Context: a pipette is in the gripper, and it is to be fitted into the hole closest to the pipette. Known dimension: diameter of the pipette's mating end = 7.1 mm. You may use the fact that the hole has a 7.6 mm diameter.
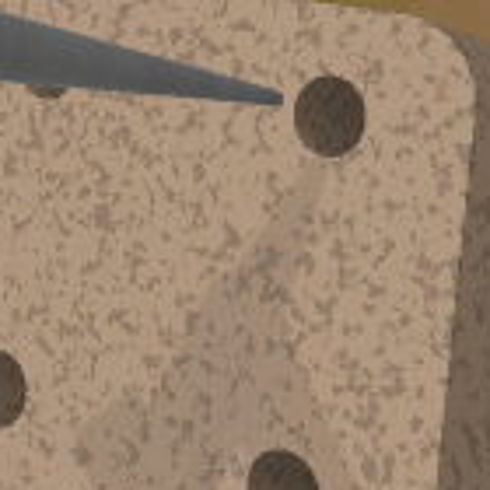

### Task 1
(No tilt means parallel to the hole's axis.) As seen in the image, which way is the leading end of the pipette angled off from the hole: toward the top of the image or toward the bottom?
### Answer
top
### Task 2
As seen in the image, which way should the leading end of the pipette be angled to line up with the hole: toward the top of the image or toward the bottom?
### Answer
bottom
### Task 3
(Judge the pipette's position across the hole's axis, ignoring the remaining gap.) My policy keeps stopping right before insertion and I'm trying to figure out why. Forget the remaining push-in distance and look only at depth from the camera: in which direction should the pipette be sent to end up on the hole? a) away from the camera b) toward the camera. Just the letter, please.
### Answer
a
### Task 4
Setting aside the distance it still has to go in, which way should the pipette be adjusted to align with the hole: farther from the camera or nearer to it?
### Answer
Farther
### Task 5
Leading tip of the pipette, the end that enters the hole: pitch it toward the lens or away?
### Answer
Away
